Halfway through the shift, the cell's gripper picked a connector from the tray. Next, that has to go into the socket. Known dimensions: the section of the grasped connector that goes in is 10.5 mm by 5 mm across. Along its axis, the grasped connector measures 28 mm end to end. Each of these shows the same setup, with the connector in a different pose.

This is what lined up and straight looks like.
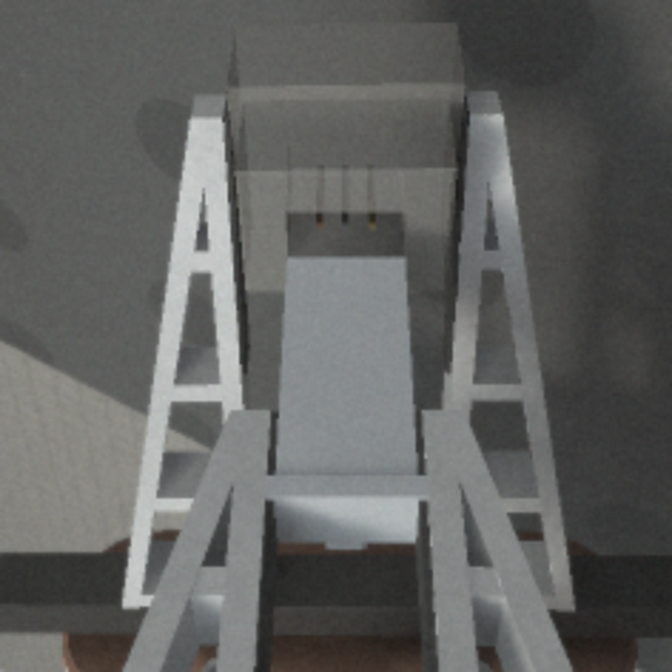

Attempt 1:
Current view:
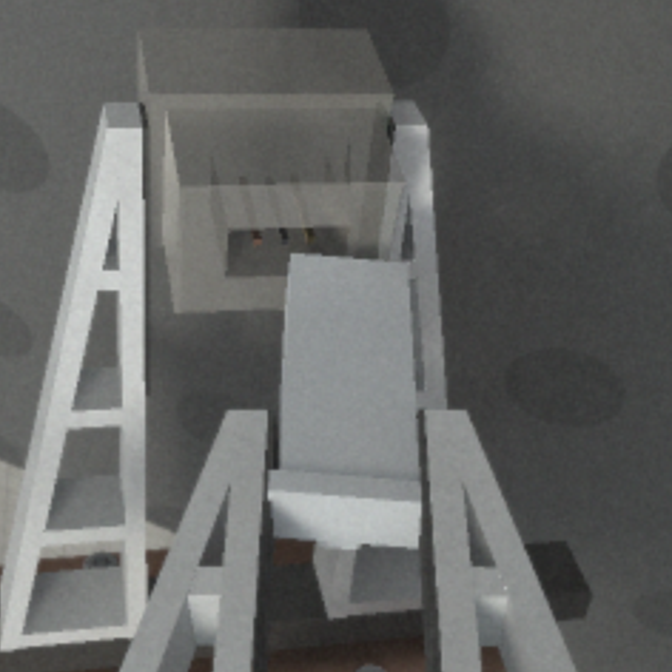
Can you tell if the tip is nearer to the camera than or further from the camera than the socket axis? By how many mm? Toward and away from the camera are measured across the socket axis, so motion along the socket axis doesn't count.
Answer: 2.7 mm further
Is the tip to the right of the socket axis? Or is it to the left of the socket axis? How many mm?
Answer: 4.5 mm right
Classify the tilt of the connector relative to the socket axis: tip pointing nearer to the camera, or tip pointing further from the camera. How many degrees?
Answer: 4° further
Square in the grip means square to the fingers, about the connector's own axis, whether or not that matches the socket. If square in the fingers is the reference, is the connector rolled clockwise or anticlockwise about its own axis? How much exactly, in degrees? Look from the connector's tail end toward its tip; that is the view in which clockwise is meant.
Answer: 7° clockwise
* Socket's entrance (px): (287, 252)

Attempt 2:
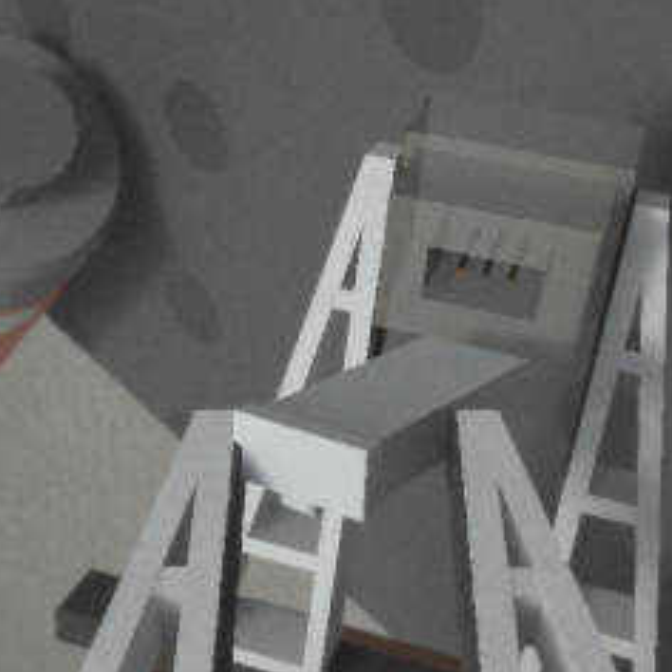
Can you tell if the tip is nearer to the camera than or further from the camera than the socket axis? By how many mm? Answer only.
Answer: 4.7 mm further
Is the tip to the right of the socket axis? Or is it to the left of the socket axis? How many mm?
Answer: 2.4 mm right
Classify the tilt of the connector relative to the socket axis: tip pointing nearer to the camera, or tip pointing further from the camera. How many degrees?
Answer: 9° further
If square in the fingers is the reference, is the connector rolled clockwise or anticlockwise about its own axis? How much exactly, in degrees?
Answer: 4° clockwise
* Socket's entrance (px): (481, 284)
